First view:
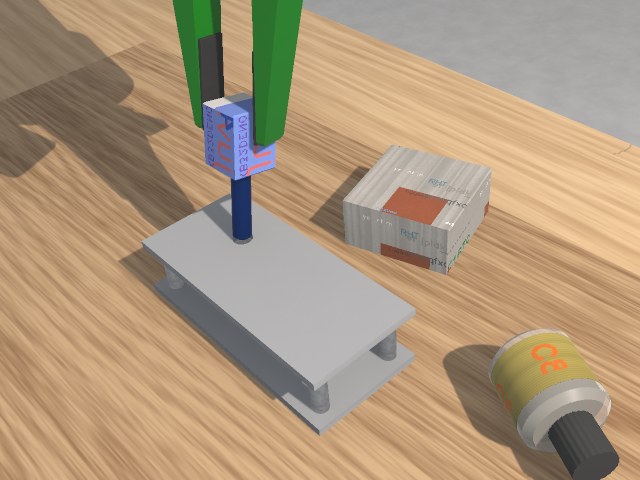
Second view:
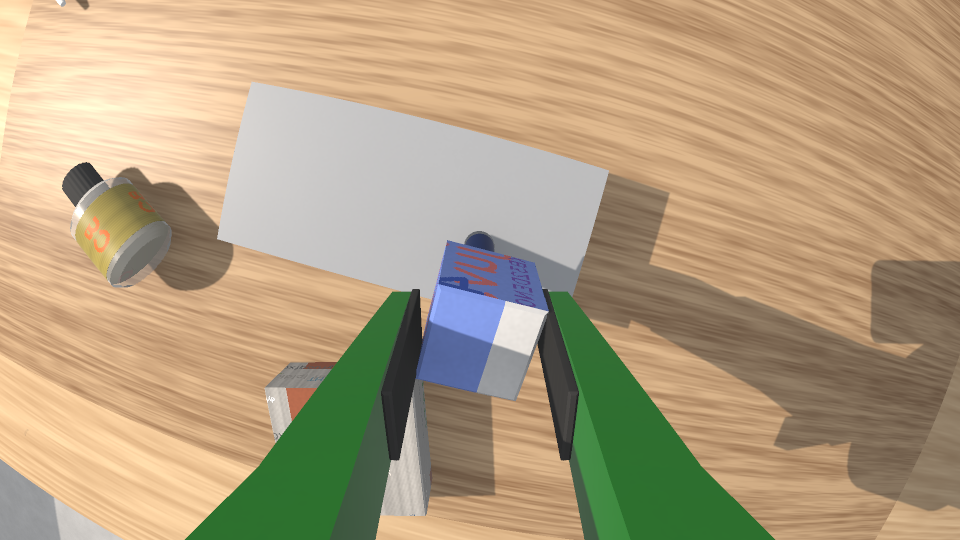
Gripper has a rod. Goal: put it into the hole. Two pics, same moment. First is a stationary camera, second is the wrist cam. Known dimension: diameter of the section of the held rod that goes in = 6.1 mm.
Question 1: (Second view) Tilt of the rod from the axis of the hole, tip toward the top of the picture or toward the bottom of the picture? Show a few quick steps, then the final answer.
Tip at (479, 246)
30 mm back along its center line: (479, 307)
If it were straight, that would be at (479, 270)
The difference has a component of 36.9 px toward the bottom of the picture
At about 6.39 px/mm, that's 36.9 / 6.39 = 5.8 mm
Its tail end leans asin(5.8 / 30) = 11° that way, so its tip points toward the top of the picture
So: up
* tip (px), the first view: (242, 236)
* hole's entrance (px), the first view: (242, 237)
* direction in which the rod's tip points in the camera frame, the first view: [-0.03, 0.87, 0.49]
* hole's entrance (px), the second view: (479, 246)
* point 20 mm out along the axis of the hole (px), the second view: (479, 260)
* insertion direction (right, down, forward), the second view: [0.00, -0.17, 0.99]
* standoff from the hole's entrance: 0.6 mm
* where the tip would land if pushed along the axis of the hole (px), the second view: (479, 246)
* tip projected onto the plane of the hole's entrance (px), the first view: (242, 237)
